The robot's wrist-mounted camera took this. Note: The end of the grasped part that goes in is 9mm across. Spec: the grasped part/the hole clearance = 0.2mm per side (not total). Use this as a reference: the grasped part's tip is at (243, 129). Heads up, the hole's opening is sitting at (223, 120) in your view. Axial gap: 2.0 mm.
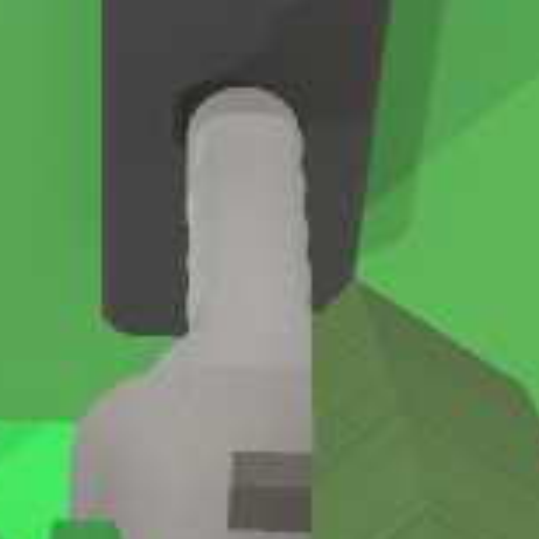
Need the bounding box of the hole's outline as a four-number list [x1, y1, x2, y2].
[167, 79, 280, 159]
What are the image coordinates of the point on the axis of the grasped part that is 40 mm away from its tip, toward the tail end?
(253, 507)
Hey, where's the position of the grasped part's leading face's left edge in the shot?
(190, 130)
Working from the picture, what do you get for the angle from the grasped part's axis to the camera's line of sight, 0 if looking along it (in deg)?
37°
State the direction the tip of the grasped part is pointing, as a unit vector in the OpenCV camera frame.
[-0.02, -0.53, 0.85]
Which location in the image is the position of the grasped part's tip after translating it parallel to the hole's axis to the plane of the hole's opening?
(243, 112)
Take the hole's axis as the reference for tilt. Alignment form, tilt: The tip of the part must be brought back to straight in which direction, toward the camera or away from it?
The tip must be brought back 8° toward the camera.
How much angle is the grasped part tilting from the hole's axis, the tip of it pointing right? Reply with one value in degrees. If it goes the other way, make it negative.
-1
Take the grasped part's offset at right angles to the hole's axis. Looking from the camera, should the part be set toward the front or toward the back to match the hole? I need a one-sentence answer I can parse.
It should be set toward the back.
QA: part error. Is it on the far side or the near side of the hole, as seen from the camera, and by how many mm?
Near side, 0.9 mm
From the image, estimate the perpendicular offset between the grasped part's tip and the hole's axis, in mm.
1.8 mm
